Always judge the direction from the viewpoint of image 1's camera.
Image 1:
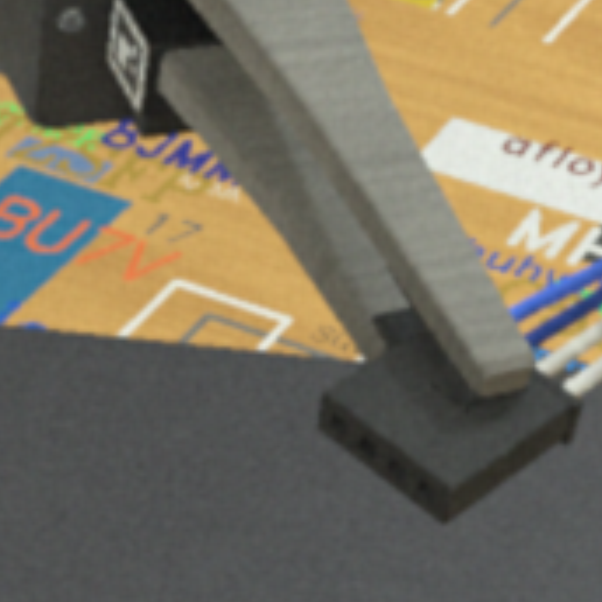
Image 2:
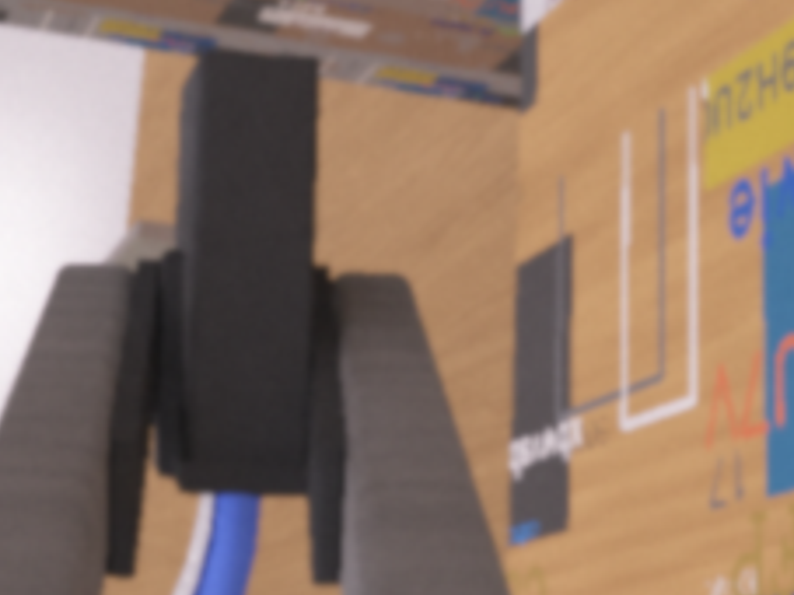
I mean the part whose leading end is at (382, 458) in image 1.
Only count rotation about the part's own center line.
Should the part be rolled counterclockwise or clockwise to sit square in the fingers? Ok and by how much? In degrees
4° clockwise
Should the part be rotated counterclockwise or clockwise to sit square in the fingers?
Clockwise
